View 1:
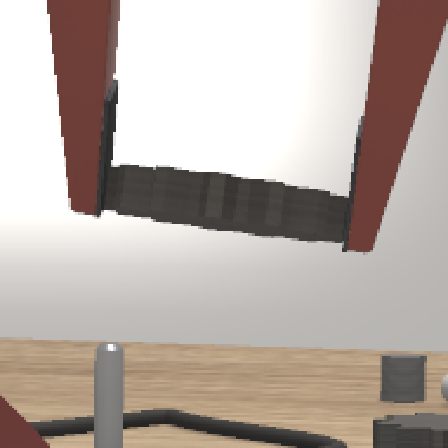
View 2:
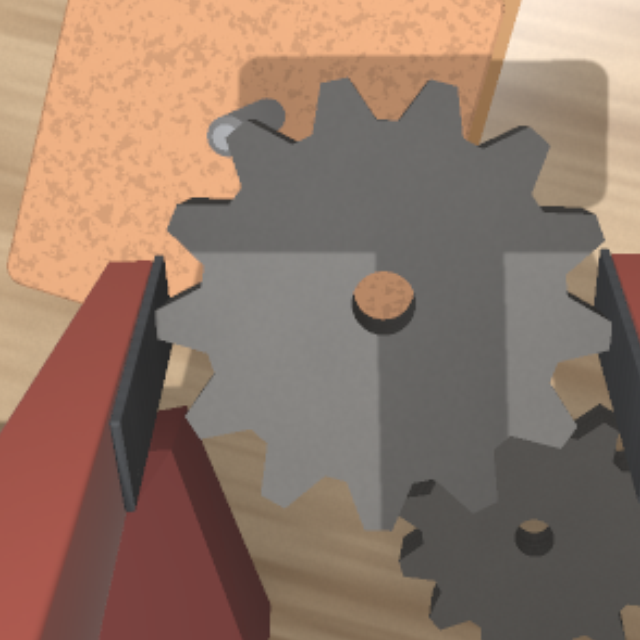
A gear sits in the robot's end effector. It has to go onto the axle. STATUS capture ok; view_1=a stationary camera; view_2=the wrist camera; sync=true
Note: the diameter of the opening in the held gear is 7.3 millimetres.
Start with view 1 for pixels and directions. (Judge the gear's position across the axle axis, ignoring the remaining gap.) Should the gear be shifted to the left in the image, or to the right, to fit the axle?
It should be shifted to the left.

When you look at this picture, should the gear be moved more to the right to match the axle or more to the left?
left

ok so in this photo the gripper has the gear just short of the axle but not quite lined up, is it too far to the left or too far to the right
too far to the right

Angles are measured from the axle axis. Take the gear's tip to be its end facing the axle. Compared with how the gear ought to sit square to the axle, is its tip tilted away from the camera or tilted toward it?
Toward it

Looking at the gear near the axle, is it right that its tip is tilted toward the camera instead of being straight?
Yes

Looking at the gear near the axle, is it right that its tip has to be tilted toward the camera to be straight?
No

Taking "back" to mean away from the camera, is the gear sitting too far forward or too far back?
too far forward

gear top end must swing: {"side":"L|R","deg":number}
{"side":"L","deg":7}

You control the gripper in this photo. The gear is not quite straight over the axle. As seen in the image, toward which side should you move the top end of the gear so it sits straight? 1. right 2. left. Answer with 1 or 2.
2
